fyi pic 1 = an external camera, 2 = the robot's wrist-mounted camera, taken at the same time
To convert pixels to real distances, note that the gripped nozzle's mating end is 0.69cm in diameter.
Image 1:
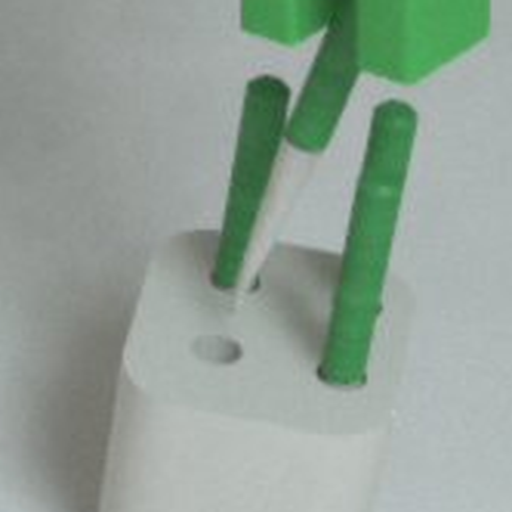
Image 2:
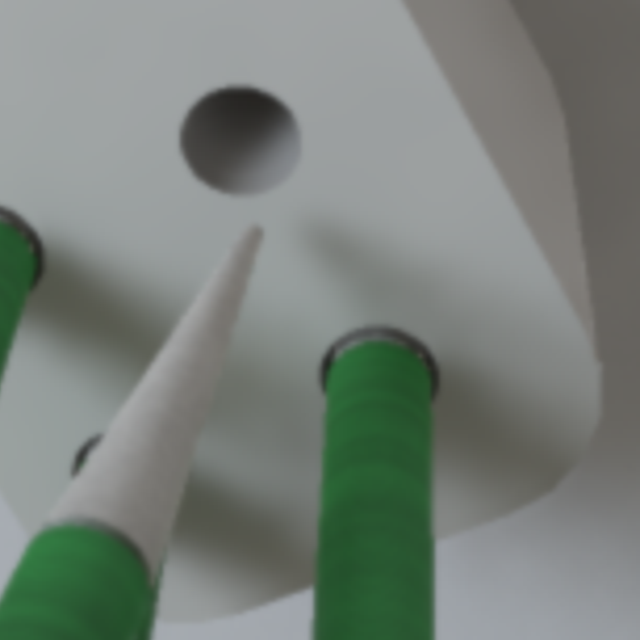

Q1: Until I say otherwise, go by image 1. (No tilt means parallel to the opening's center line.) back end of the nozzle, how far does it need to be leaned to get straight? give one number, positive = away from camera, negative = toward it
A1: +3°

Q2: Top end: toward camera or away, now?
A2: toward

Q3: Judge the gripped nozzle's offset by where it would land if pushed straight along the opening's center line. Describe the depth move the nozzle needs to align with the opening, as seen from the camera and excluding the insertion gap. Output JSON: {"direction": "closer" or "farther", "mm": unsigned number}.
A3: {"direction": "closer", "mm": 4.4}

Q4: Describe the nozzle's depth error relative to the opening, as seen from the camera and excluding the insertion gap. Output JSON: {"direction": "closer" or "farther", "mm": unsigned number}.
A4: {"direction": "farther", "mm": 4.4}

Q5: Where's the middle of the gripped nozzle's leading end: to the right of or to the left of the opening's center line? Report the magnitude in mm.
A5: 1.3 mm right

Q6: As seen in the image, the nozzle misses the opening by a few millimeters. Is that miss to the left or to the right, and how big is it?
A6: To the right, 1.3 mm
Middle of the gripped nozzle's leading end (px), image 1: (231, 311)
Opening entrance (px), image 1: (216, 349)
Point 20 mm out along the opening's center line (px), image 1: (234, 244)
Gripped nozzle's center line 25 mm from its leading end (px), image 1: (283, 190)
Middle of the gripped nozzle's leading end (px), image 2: (253, 233)
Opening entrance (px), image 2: (240, 141)
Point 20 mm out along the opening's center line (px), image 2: (218, 290)
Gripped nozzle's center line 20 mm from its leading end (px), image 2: (169, 406)
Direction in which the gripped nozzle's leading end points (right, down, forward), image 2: [0.35, -0.42, 0.84]
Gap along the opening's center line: 4.7 mm
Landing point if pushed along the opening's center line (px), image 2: (257, 199)
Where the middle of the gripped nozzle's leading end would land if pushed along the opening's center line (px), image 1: (227, 335)

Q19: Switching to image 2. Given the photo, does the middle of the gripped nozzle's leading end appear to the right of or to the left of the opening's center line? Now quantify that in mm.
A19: 1.7 mm right

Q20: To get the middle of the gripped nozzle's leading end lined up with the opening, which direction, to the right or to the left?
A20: Left
